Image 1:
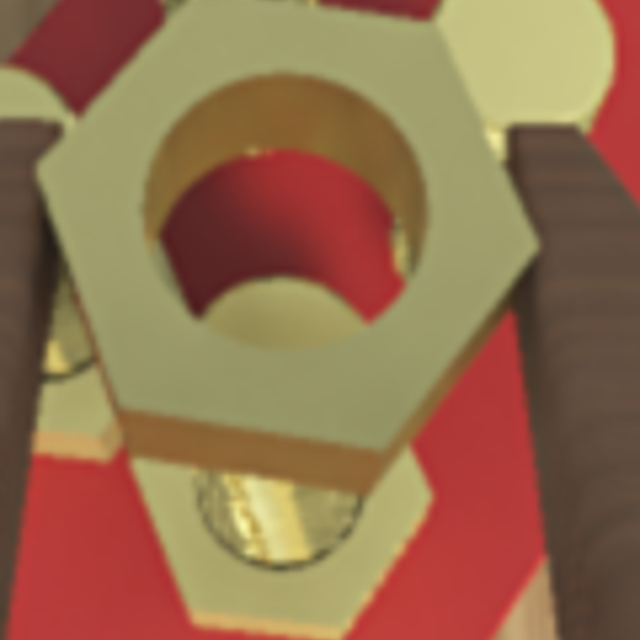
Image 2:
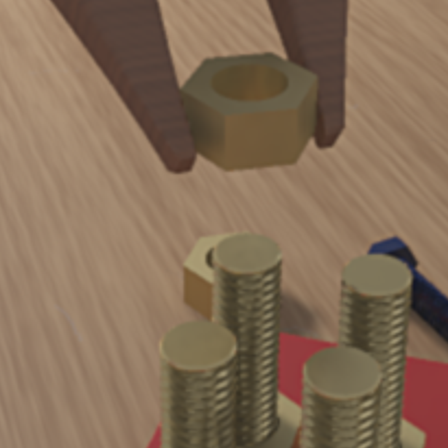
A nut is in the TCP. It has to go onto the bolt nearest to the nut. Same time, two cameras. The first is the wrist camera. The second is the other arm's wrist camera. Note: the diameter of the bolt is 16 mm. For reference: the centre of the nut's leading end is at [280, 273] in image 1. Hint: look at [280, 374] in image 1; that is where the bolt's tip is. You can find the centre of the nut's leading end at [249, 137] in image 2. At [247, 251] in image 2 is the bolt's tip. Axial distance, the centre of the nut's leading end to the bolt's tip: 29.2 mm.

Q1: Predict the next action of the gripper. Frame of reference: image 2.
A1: It's lined up and straight, so guide it straight on.
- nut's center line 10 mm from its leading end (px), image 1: [284, 225]
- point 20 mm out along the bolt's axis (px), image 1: [281, 311]
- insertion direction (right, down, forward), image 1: [0.00, 0.45, 0.89]
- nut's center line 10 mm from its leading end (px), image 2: [249, 97]
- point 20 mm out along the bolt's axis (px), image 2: [248, 173]
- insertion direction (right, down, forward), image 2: [-0.04, 0.93, 0.37]
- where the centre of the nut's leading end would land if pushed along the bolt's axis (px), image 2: [247, 251]
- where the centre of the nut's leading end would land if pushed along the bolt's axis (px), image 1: [280, 371]
